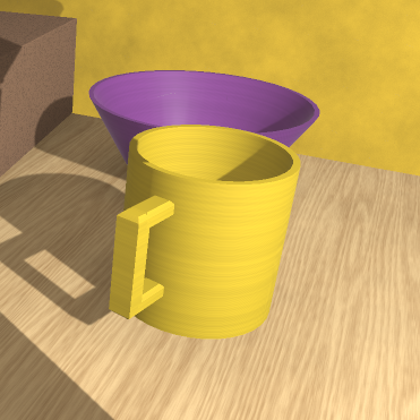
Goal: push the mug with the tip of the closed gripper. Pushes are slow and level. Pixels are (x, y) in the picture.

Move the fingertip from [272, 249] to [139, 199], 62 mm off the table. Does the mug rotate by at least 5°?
Yes.
